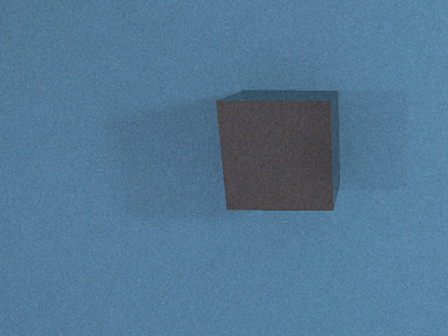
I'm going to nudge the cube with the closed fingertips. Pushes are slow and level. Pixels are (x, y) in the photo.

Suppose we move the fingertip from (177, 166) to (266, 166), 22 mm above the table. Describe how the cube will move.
It slides, and turns counterclockwise by about 25° (seen from above).
